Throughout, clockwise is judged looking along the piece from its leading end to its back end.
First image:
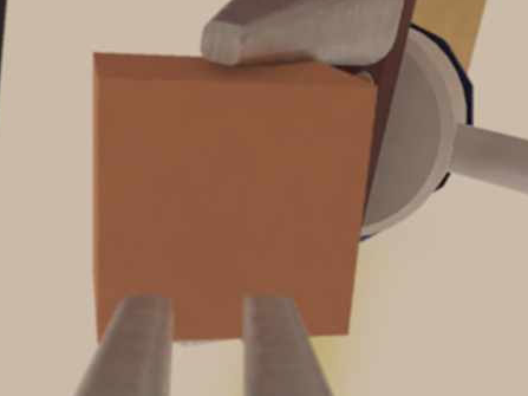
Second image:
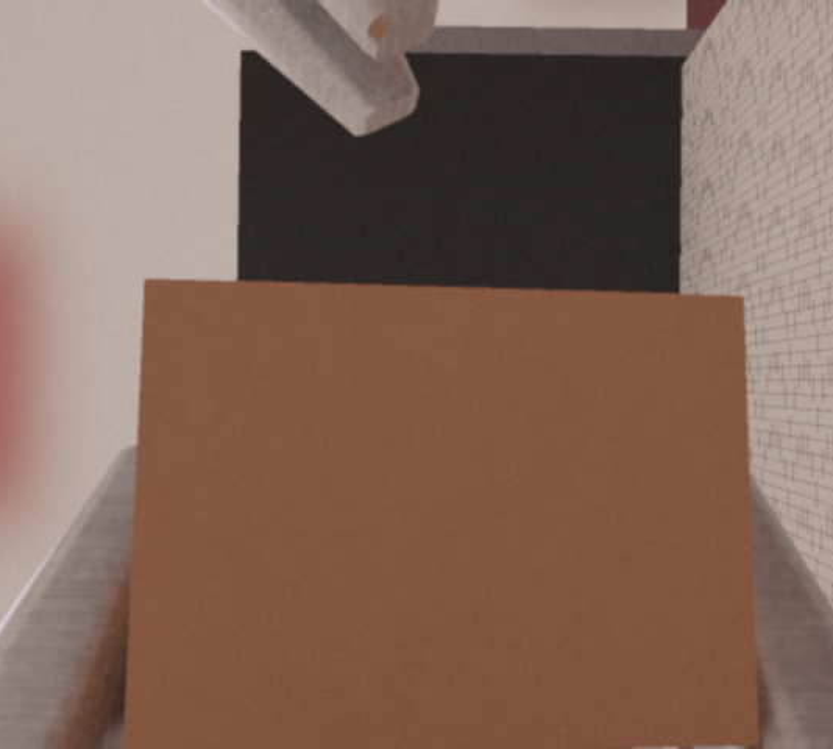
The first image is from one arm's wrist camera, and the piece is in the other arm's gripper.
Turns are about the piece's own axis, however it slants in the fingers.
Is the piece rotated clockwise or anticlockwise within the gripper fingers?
anticlockwise
